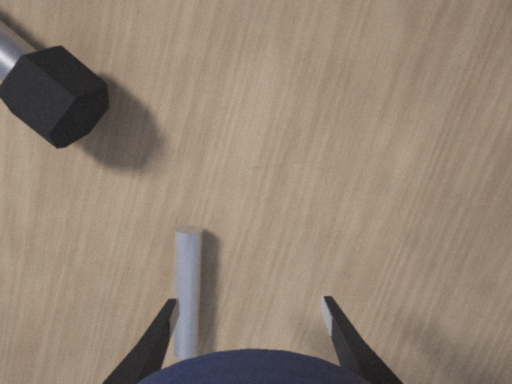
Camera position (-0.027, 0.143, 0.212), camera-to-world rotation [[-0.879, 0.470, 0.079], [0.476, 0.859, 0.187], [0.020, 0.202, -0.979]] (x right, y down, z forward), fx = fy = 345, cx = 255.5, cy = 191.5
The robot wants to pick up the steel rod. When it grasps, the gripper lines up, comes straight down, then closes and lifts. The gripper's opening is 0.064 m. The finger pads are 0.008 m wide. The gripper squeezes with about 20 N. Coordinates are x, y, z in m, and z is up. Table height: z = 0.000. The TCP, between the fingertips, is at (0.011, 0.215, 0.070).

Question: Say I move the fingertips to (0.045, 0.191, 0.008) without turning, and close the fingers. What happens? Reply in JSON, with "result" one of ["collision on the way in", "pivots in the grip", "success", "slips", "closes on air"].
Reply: {"result": "success"}
